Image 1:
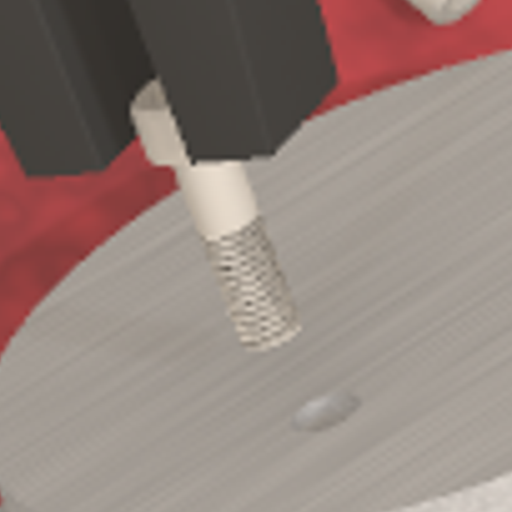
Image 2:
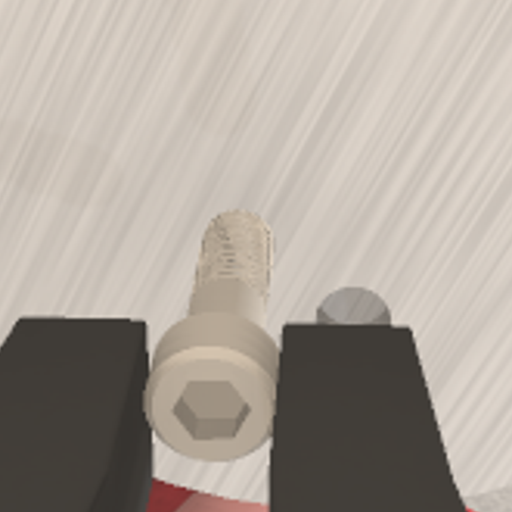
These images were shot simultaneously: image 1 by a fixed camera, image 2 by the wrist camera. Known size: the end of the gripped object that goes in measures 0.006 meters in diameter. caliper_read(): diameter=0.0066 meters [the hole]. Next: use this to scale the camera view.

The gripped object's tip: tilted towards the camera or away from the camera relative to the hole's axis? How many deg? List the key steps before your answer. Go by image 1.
Tip at (271, 334)
10 mm back along its center line: (235, 239)
If it were straight, that would be at (235, 239)
The difference has a component of 0.0 px towards the camera
At about 4.41 px/mm, that's 0.0 / 4.41 = 0.0 mm
Its back end leans asin(0.0 / 10) = 0° that way
Answer: 0 deg

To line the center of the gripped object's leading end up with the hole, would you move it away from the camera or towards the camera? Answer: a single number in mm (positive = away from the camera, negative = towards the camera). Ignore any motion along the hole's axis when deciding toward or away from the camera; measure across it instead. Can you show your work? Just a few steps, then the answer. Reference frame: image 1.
Image 1: tip at (271, 334), hole at (325, 412)
Image 2: tip at (239, 240), hole at (353, 320)
Let g be the gap along the axis, d the offset away from image 1's camera, and s the offset to the right in image 1
s ≈ -2.0 mm
In image 1 it looks 8.4 mm out along the axis: 0.9 g + 0.43 d = 8.4
In image 2 it looks -6.4 mm out along the axis: 0.49 g - 0.69 d - 0.53 s = -6.4
Solving: g = 3.1 mm, d = 13.0 mm
Answer: -13.0
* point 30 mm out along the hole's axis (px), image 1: (213, 118)
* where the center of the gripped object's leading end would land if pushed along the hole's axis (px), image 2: (241, 224)
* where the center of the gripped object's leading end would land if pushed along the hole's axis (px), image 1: (283, 363)

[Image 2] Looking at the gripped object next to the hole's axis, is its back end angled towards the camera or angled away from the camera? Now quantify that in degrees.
0 deg

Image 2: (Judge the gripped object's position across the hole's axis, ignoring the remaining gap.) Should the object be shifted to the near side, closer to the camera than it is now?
No

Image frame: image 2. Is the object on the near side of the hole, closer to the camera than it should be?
Yes
